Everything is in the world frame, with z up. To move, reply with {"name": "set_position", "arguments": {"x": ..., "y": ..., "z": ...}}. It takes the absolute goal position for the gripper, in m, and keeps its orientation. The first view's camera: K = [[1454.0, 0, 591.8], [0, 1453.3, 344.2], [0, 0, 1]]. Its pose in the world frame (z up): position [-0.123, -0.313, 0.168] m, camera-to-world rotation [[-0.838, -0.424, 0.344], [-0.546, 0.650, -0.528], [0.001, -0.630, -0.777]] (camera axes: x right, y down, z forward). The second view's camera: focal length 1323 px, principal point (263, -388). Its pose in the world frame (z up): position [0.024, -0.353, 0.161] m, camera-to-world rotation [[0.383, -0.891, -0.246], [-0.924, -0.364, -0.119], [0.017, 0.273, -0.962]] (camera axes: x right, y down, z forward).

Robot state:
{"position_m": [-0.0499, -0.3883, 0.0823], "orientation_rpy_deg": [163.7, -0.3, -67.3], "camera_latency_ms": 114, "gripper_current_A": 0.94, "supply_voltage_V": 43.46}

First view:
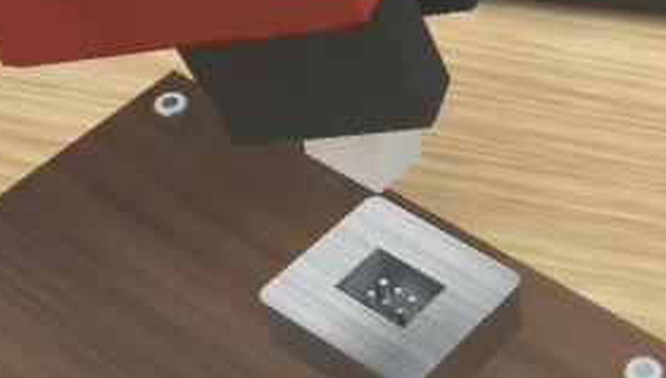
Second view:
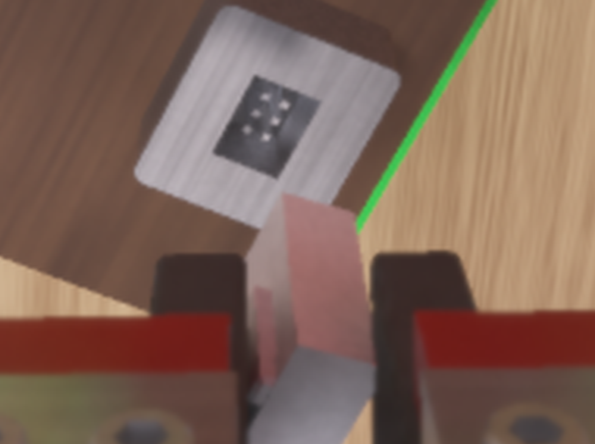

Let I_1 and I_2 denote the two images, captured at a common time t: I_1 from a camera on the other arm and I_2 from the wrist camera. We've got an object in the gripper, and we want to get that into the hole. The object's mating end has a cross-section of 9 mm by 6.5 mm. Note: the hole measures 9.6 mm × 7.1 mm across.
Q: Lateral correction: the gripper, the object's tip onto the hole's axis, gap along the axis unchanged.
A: {"name": "set_position", "arguments": {"x": -0.0520, "y": -0.3869, "z": 0.0823}}

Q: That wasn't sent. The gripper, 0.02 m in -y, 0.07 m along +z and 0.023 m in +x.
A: {"name": "set_position", "arguments": {"x": -0.0269, "y": -0.4083, "z": 0.1523}}
